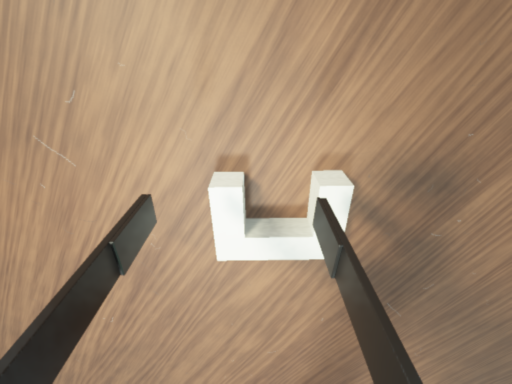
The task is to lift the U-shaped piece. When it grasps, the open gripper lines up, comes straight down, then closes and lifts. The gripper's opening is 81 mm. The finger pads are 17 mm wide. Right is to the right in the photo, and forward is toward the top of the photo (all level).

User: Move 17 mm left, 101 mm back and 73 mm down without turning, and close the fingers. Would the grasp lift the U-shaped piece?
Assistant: No.

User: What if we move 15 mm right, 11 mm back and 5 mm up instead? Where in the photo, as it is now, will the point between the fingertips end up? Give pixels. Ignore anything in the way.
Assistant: [264, 233]

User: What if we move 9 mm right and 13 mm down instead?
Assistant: [252, 196]

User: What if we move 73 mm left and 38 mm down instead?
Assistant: [125, 177]

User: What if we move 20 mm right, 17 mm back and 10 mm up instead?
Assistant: [275, 248]
